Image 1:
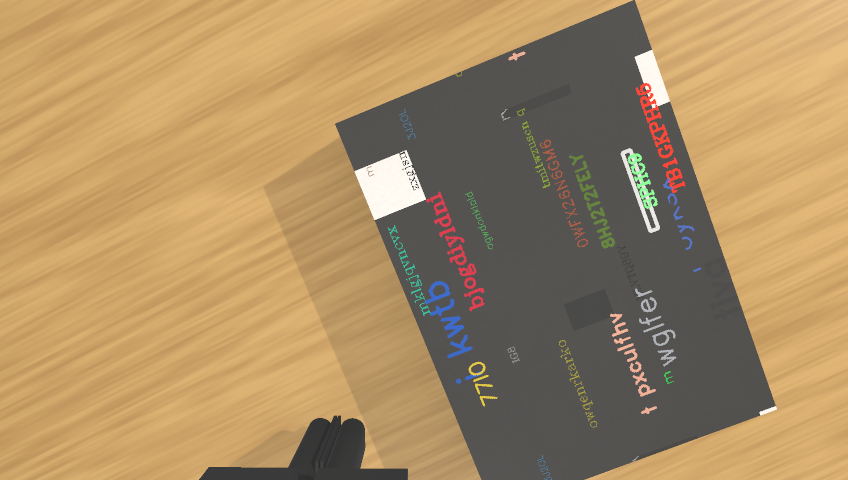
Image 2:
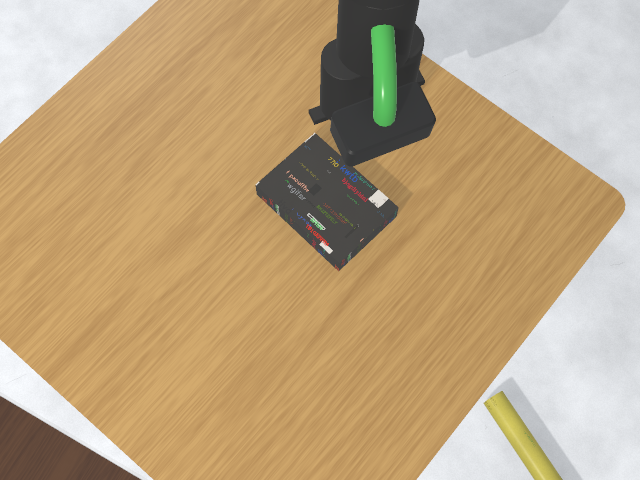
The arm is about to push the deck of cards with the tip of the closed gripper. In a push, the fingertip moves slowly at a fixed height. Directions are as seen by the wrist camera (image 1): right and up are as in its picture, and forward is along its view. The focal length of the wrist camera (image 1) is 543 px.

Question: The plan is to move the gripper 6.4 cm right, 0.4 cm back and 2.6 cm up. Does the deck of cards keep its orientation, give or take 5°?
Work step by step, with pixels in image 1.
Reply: The push goes from (337, 435) to (621, 323).
In image 1, it goes mostly right.
The center of mass is at (551, 263).
The push's line passes below the center of mass.
Pushing right, below the center of mass, turns it counterclockwise.
Answer: No

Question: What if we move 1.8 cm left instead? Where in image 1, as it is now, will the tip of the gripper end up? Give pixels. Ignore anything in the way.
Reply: (258, 435)
